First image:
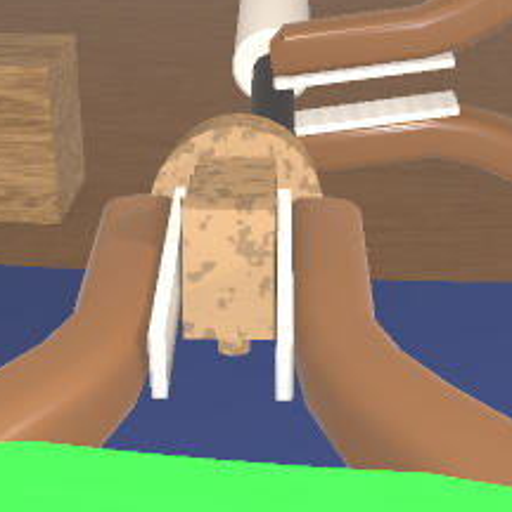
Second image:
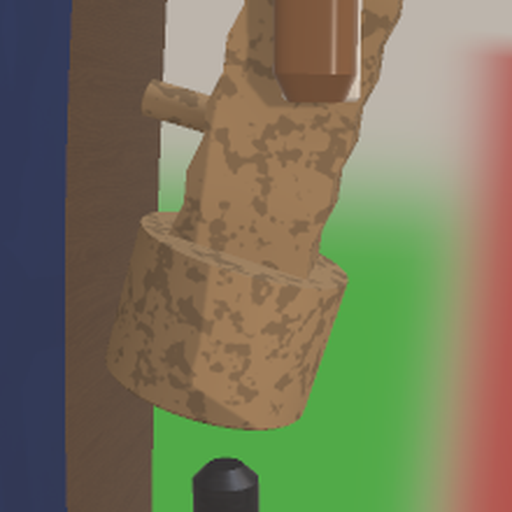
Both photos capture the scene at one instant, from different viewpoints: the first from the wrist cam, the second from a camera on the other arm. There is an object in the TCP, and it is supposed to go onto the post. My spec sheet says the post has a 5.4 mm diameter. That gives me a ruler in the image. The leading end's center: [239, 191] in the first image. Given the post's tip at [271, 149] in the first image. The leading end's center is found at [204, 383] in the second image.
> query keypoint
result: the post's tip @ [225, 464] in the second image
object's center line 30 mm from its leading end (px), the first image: [230, 258]
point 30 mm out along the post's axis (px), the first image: [269, 298]
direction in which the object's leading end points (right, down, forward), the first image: [-0.02, -0.11, 0.99]
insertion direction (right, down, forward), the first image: [-0.01, -0.40, 0.92]
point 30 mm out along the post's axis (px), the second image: [220, 84]
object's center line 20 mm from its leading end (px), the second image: [276, 150]
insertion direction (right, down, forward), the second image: [-0.01, 0.90, 0.43]
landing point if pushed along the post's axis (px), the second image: [206, 447]
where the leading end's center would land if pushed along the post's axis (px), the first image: [241, 167]
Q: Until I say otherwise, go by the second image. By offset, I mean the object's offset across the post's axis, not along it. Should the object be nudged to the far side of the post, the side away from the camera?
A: No
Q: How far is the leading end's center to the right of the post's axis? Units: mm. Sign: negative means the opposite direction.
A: -2
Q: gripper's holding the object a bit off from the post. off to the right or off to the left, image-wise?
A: to the left
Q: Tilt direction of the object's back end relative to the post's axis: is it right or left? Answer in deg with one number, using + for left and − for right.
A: -17
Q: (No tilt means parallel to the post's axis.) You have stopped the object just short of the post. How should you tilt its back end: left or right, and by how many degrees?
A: Left, 17°
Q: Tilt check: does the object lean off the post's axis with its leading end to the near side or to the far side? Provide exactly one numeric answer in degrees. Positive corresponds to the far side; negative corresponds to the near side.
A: 4
